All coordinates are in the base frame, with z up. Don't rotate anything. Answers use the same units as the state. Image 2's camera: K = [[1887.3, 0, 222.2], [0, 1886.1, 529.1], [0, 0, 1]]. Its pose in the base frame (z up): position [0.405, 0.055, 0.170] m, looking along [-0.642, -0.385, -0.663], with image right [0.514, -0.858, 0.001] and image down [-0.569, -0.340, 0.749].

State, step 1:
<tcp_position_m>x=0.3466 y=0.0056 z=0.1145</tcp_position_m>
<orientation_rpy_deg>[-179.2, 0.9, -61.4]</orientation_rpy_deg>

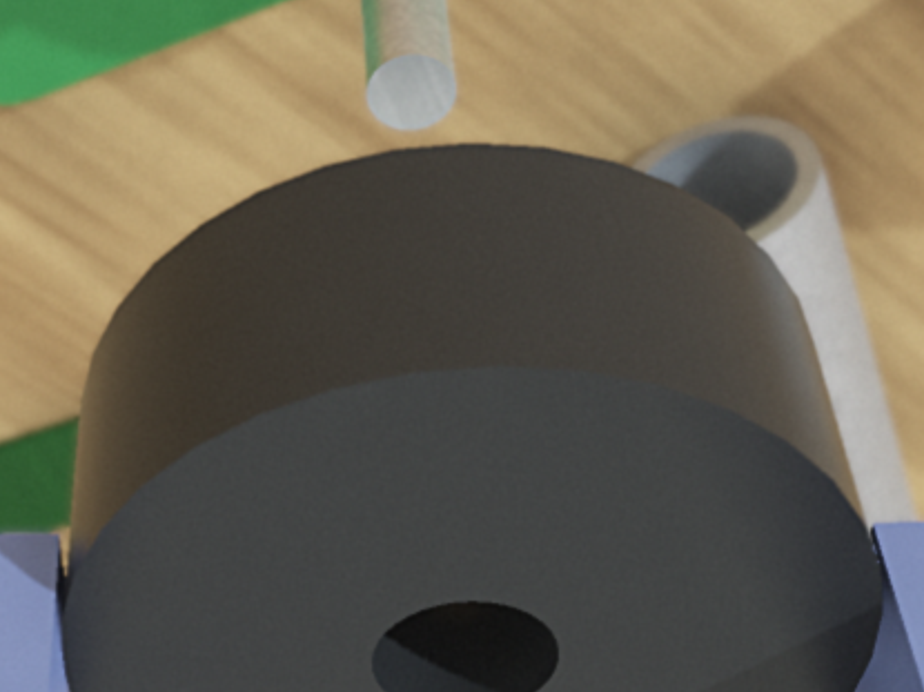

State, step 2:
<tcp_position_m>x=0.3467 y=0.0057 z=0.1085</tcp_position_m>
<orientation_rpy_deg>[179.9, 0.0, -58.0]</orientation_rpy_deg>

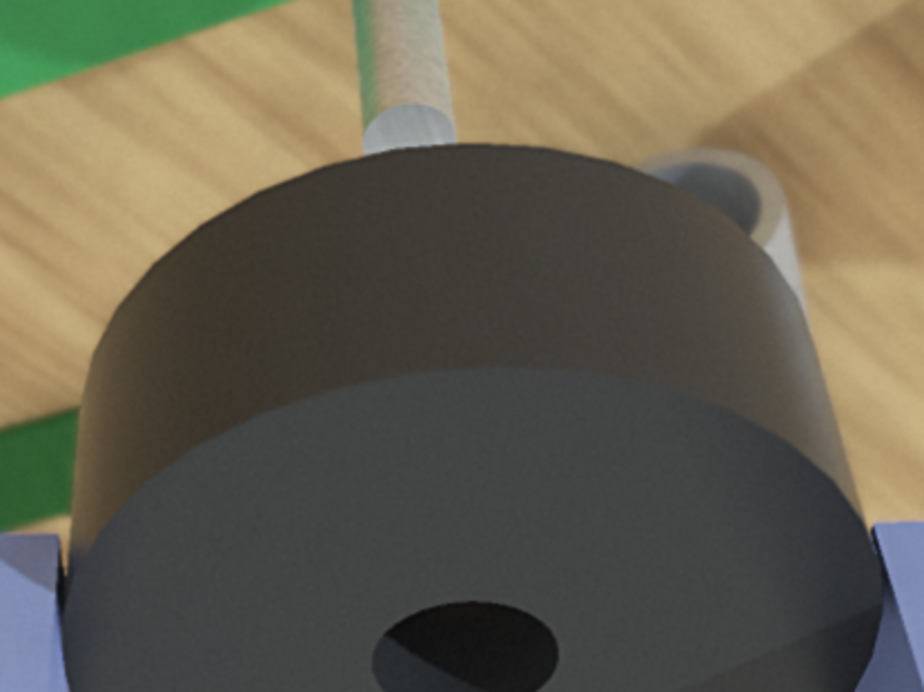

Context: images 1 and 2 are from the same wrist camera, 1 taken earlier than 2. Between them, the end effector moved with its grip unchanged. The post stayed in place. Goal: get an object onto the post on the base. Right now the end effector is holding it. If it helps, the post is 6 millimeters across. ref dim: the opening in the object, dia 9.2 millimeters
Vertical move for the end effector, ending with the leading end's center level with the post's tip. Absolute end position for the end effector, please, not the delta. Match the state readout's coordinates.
x=0.3467 y=0.0057 z=0.0815
